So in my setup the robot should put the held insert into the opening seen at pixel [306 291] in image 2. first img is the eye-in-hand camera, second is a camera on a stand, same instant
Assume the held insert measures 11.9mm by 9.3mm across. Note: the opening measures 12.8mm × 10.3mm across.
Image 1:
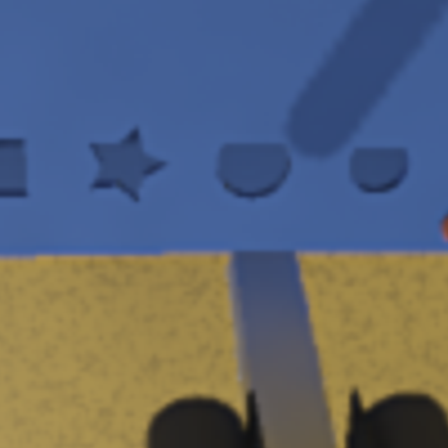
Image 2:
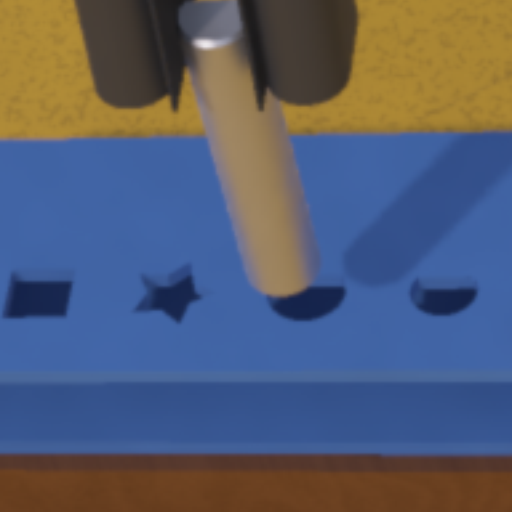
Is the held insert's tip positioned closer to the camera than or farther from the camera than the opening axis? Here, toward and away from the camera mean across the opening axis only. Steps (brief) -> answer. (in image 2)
Image 2: tip at [284, 268], opening at [306, 291]
Image 1: tip at [262, 267], opening at [253, 164]
Let g be the gap along the axis, d the offset away from image 2's camera, and s the offset to the right in image 2
s ≈ -2.8 mm
In image 2 it looks 4.2 mm out along the axis: 0.69 g + 0.72 d = 4.2
In image 1 it looks 16.4 mm out along the axis: 0.38 g - 0.92 d + 0.07 s = 16.4
Solving: g = 17.4 mm, d = -10.8 mm
Final answer: closer
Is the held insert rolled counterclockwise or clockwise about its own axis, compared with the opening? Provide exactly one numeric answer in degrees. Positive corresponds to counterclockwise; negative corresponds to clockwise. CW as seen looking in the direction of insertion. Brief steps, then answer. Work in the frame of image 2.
Across its tip, its midline runs from [251, 269] to [317, 267]
Matched to the opening, that would run from [251, 269] to [317, 267]
So it's rolled about 0°
Final answer: 0
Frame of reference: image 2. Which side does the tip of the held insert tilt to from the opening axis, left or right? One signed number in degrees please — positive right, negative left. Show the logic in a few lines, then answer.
Tip at [284, 268]
50 mm back along its center line: [226, 57]
If it were straight, that would be at [239, 35]
The difference has a component of 16.2 px left
At about 6.83 px/mm, that's 16.2 / 6.83 = 2.4 mm
Its tail end leans asin(2.4 / 50) = 3° that way, so its tip points right
Final answer: 3
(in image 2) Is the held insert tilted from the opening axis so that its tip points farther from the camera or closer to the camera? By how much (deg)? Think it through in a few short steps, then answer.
Tip at [284, 268]
50 mm back along its center line: [226, 57]
If it were straight, that would be at [239, 35]
The difference has a component of 17.4 px closer to the camera
At about 4.58 px/mm, that's 17.4 / 4.58 = 3.8 mm
Its tail end leans asin(3.8 / 50) = 4° that way, so its tip points farther from the camera
Final answer: farther, 4 degrees
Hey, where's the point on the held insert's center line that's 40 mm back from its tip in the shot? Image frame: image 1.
[288, 426]
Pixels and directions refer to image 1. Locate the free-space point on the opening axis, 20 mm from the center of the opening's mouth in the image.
[268, 211]
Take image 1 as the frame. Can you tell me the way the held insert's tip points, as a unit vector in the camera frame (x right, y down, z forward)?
[0.02, -0.59, 0.81]
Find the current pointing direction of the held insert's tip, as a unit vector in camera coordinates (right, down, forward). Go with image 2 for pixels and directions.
[0.21, 0.66, 0.72]
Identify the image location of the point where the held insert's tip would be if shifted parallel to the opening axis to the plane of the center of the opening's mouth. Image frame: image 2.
[298, 342]
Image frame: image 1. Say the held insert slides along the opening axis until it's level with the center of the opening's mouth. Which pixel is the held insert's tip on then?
[250, 223]
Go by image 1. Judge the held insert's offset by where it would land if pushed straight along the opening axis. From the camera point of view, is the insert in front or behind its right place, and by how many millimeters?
Behind, 10.6 mm
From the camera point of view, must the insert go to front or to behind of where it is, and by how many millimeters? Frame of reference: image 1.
To front, 10.6 mm
